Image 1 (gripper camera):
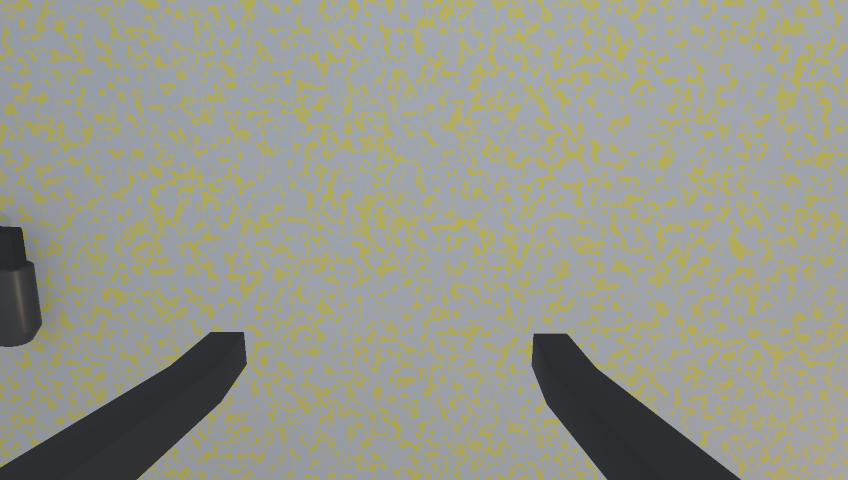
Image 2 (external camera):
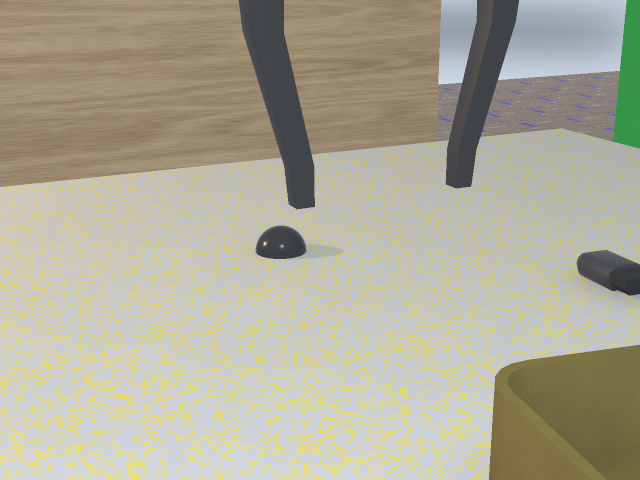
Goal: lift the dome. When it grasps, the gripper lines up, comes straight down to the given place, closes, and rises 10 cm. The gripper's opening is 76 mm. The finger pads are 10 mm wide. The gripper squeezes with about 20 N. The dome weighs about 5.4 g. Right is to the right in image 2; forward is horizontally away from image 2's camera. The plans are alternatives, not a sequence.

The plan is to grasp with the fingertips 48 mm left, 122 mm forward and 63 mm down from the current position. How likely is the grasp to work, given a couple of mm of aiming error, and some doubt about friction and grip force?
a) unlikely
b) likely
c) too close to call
a

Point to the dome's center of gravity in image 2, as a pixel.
(280, 241)

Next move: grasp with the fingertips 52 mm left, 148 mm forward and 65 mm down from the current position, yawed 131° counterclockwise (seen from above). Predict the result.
It slips out of the fingers as they lift.
